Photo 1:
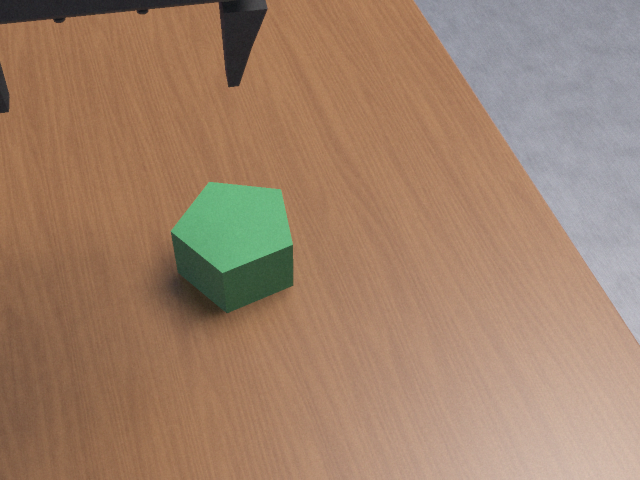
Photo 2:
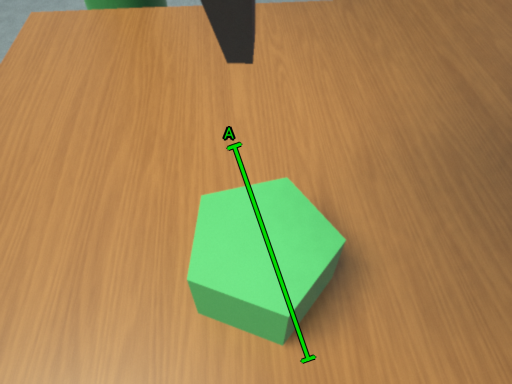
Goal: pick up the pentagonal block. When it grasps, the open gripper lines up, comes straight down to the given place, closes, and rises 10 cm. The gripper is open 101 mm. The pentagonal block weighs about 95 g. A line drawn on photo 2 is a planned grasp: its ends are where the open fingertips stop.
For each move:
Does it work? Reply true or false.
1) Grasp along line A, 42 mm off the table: false
